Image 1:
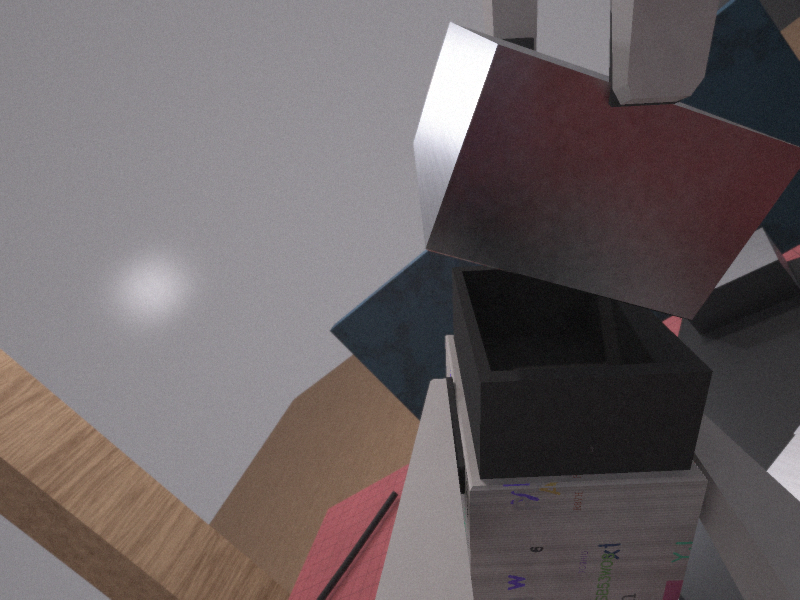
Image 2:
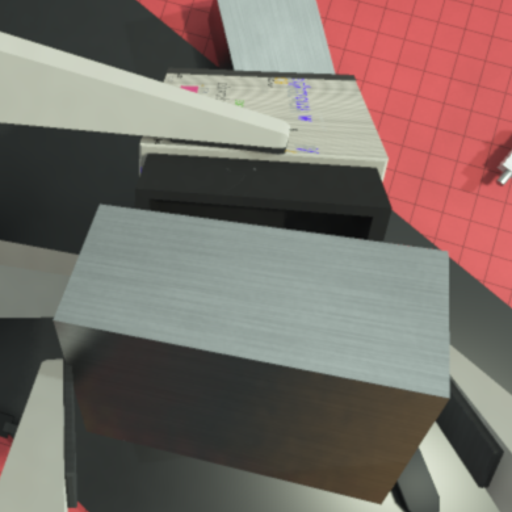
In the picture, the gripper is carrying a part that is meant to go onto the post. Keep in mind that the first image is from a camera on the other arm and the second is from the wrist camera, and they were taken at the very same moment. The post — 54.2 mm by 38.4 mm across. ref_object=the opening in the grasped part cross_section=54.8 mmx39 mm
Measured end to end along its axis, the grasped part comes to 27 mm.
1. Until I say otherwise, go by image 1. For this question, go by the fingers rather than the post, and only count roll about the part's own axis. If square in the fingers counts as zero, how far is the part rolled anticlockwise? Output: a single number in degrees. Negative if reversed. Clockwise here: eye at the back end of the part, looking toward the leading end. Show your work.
Across its leading end, its midline runs from [417, 183] to [618, 241]
Square in the fingers, that would run from [417, 179] to [622, 246]
So it's rolled about 6° anticlockwise
Answer: 6
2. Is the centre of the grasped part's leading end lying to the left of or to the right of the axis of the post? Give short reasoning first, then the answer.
Leading end at [521, 213], post at [551, 307]
Gap along the axis ≈ 21.1 mm
Pushed straight on, it lands at [517, 308]
Its miss has a component of 34.1 px to the left
Scale that way ≈ 4.78 px/mm
Offset = 34.1 / 4.78 = 7.1 mm
Answer: left
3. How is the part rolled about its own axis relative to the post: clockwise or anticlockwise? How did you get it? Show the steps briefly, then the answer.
Across its leading end, its midline runs from [417, 183] to [618, 241]
Matched to the post, that would run from [417, 182] to [619, 242]
So it's rolled about 2° anticlockwise
Answer: anticlockwise
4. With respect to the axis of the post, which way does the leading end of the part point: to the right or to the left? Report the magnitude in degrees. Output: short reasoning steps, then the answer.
Leading end at [521, 213]
20 mm back along its center line: [565, 112]
If it were straight, that would be at [525, 106]
The difference has a component of 41.1 px to the right
At about 5.73 px/mm, that's 41.1 / 5.73 = 7.2 mm
Its back end leans asin(7.2 / 20) = 21° that way, so its leading end points to the left
Answer: left, 21 degrees
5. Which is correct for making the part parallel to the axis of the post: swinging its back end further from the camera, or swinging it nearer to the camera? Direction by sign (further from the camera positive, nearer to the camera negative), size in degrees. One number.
1
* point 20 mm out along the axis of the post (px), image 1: [558, 216]
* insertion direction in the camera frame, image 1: [0.06, 0.91, 0.41]
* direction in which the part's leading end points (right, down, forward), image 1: [-0.29, 0.82, 0.49]
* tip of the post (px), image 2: [248, 272]
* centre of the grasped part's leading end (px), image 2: [252, 297]
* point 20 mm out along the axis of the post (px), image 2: [247, 322]
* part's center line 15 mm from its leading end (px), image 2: [239, 360]
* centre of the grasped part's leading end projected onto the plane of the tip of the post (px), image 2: [252, 245]
